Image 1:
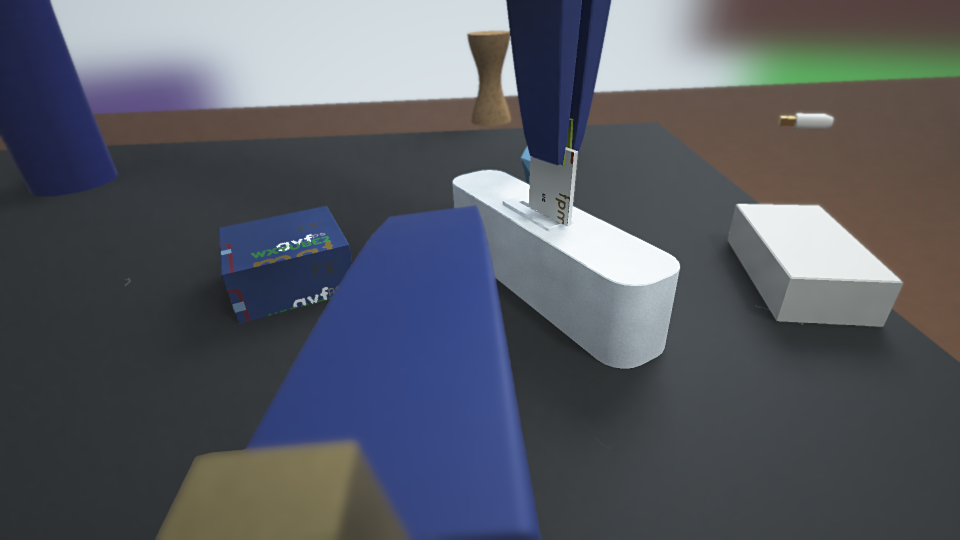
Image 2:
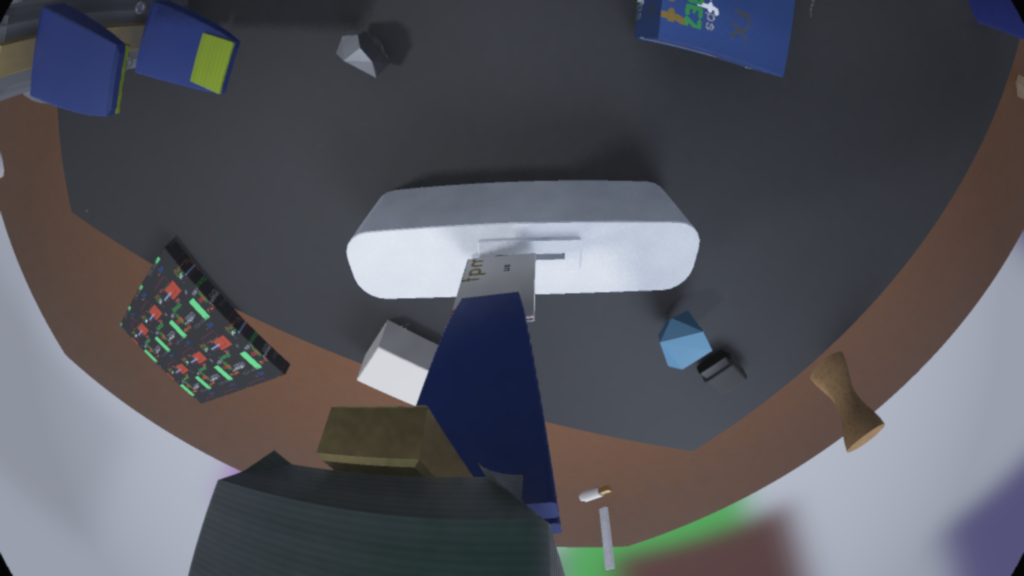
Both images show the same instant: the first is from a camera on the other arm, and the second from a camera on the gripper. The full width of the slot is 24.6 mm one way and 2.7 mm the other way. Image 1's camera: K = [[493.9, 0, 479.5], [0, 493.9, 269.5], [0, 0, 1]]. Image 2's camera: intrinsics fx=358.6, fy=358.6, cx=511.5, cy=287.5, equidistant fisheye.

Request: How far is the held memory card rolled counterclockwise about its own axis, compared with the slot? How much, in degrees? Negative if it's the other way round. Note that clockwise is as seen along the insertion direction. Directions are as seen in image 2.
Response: 6
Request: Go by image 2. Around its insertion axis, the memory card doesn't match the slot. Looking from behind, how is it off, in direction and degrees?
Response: Counter-clockwise by 6°
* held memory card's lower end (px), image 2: (501, 258)
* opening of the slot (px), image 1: (536, 209)
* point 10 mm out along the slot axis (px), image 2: (531, 274)
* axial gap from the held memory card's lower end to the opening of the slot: 1 mm
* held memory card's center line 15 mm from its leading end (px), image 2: (497, 284)
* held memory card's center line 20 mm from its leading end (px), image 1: (551, 172)
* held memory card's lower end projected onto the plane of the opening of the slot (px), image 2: (501, 256)
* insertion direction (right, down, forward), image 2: [0.01, -0.63, 0.78]
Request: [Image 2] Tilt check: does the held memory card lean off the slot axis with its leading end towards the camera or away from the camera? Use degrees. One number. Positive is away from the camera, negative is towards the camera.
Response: 1
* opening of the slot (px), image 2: (530, 257)
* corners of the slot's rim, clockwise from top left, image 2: (494, 255), (565, 253), (564, 259), (495, 261)
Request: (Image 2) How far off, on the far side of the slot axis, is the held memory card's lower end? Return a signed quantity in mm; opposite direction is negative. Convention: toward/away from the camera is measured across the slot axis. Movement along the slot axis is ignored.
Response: 0
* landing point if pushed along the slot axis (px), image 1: (548, 217)
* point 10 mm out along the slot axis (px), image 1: (536, 188)
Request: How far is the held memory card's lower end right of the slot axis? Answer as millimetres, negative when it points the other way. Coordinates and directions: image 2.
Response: -10
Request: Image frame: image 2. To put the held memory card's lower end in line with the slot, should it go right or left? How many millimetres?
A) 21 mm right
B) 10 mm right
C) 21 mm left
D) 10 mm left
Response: B
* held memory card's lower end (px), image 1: (549, 215)
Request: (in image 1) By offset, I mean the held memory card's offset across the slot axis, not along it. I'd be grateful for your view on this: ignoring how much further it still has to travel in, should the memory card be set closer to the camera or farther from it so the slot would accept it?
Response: farther
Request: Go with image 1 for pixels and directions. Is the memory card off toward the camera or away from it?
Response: toward
